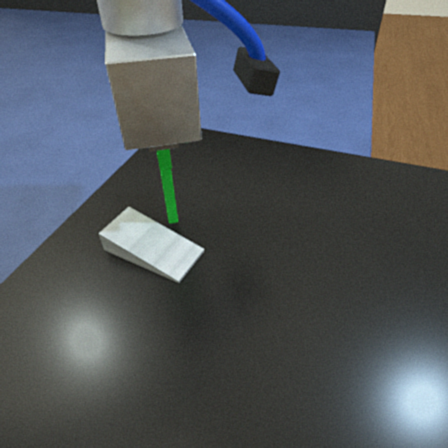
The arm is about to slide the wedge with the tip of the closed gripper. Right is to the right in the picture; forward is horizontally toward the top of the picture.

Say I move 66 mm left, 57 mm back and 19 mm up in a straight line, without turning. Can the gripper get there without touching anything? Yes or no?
No
